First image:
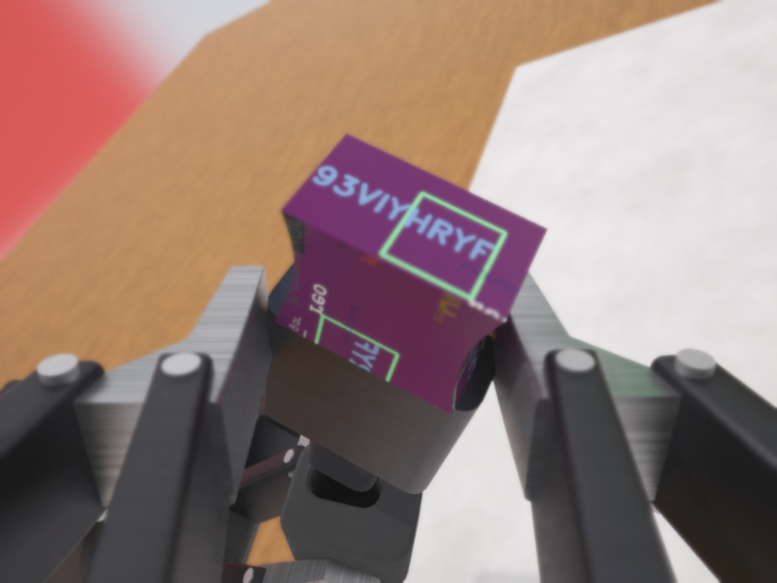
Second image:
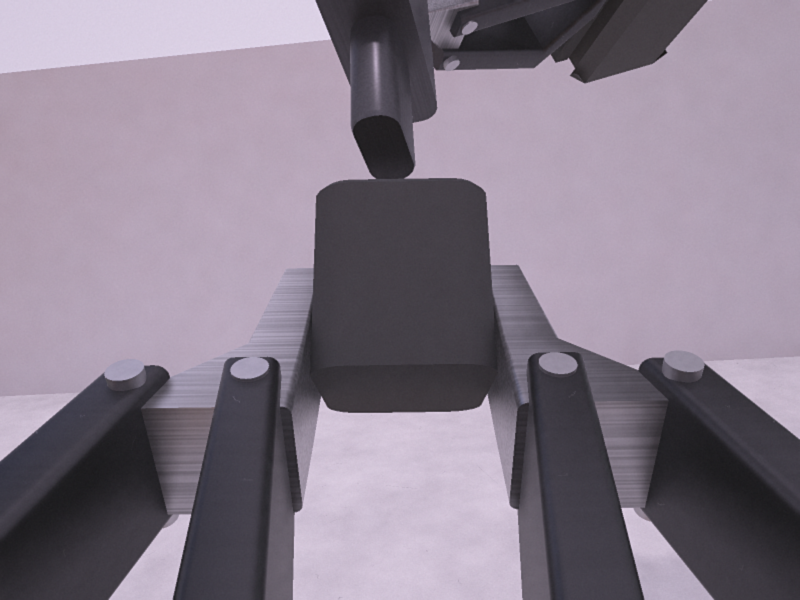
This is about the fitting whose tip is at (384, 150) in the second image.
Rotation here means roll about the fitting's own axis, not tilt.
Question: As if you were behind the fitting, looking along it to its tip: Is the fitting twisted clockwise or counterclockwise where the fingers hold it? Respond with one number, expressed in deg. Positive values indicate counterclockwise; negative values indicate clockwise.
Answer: -27

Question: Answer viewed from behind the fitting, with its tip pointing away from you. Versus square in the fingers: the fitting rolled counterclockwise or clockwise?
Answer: Clockwise

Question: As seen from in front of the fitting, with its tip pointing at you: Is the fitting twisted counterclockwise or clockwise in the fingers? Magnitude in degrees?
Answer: 27° counterclockwise

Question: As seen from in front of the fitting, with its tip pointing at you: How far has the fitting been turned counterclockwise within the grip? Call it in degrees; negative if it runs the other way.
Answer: 27
